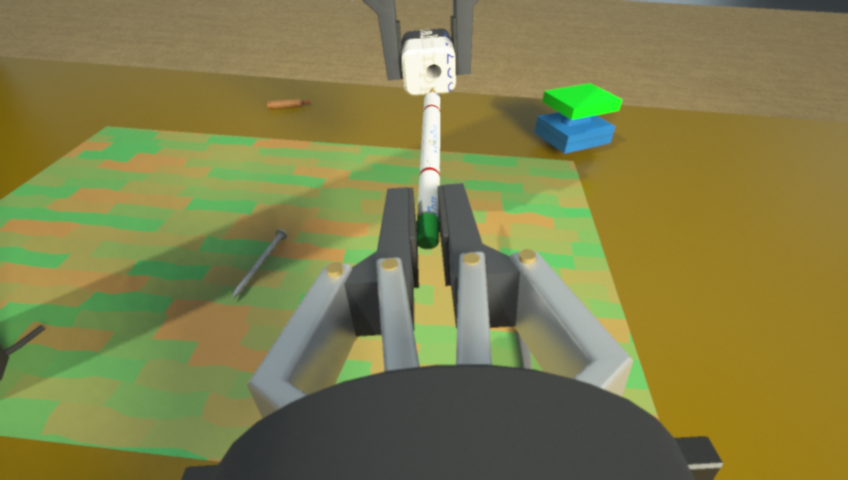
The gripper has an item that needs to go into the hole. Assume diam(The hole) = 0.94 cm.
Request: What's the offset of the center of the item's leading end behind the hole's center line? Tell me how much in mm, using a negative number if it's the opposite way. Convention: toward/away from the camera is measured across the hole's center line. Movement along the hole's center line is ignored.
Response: 0.5

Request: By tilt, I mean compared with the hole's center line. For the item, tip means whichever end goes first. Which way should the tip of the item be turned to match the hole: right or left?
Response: Left

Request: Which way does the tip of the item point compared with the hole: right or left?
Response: Right
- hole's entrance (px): (433, 72)
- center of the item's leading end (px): (432, 87)
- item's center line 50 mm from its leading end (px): (430, 134)
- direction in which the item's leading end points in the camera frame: [0.04, -0.67, 0.75]
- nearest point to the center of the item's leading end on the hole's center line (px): (435, 86)
